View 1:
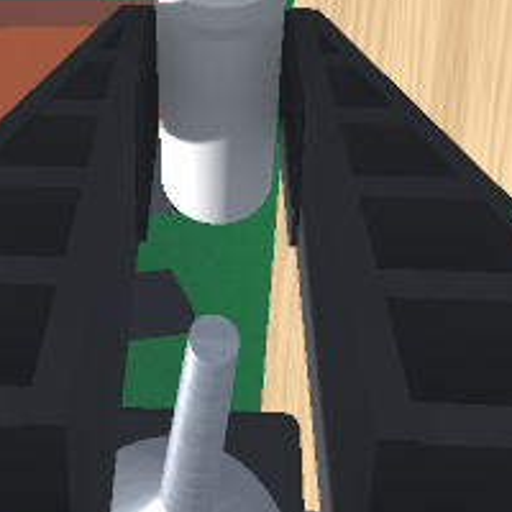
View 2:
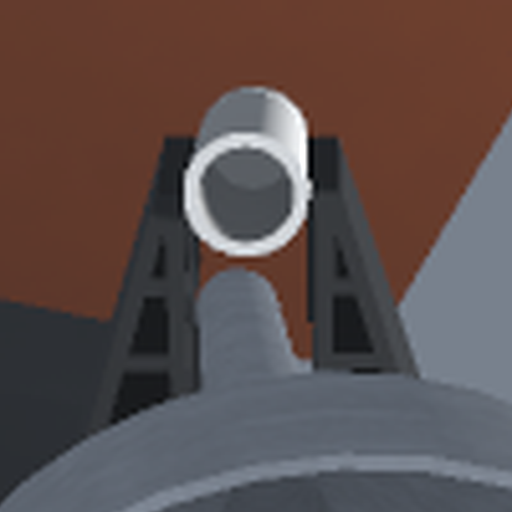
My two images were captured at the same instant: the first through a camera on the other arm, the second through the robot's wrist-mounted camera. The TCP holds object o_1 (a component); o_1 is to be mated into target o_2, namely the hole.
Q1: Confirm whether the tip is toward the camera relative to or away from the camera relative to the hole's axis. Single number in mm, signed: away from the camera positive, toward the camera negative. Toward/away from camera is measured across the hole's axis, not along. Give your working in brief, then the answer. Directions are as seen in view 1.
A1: Tip at (214, 338), hole at (216, 173)
Gap along the axis ≈ 34.7 mm
Pushed straight in, it lands at (216, 199)
Its miss has a component of 26.1 px toward the camera
Scale that way ≈ 6.6 px/mm
Offset = 26.1 / 6.6 = 4.0 mm
Final answer: -4.0
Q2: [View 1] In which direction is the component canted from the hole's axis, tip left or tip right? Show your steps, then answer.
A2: Tip at (214, 338)
30 mm back along its center line: (195, 446)
If it were straight, that would be at (212, 430)
The difference has a component of 16.5 px left
At about 5.85 px/mm, that's 16.5 / 5.85 = 2.8 mm
Its back end leans asin(2.8 / 30) = 5° that way, so its tip points right
Final answer: Right
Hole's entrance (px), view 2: (246, 195)
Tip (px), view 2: (237, 306)
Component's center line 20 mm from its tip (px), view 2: (251, 387)
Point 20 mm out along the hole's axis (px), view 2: (240, 233)
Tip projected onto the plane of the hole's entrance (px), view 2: (246, 227)
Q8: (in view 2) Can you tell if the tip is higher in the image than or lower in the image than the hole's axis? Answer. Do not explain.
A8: Lower
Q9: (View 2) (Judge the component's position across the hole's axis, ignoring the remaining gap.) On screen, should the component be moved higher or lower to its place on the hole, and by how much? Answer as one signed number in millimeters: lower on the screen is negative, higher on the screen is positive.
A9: +3.9 mm
